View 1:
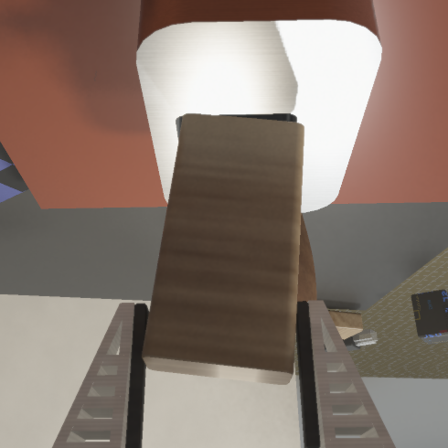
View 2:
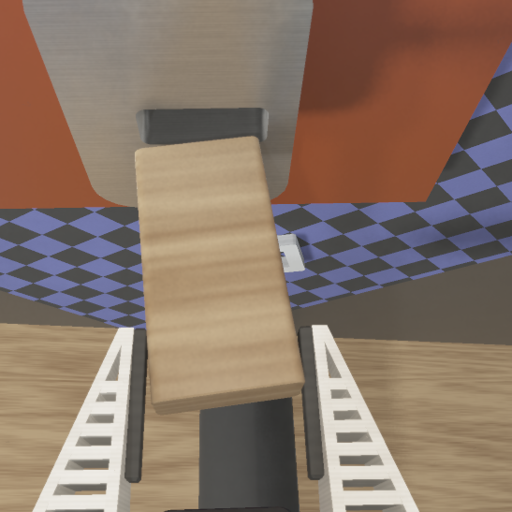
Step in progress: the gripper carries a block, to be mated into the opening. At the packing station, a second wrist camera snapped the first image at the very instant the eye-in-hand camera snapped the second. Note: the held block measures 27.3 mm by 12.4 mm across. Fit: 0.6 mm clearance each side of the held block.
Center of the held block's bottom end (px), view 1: (243, 131)
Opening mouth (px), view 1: (236, 130)
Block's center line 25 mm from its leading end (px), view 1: (232, 233)
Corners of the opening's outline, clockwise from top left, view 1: (174, 115), (298, 113), (293, 143), (178, 145)
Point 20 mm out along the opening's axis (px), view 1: (238, 206)
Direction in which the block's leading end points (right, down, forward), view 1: [0.11, -0.84, 0.53]
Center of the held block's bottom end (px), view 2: (197, 156)
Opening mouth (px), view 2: (202, 126)
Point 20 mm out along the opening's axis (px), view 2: (202, 207)
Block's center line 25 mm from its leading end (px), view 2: (211, 259)
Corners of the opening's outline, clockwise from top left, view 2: (133, 109), (269, 107), (266, 142), (141, 144)
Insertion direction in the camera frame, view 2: [-0.01, -0.85, 0.53]
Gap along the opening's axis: 4 mm
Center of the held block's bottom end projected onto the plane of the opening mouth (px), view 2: (197, 141)
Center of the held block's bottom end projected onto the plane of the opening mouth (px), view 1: (242, 116)

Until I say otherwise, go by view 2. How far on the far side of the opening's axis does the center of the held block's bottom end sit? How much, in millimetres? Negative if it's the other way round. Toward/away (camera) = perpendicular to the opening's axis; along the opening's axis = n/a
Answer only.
6

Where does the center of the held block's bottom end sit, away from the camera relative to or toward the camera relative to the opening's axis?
Away

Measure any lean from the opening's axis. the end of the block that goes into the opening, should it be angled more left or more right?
right

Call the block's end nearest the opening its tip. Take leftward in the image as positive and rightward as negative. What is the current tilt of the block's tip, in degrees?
7°
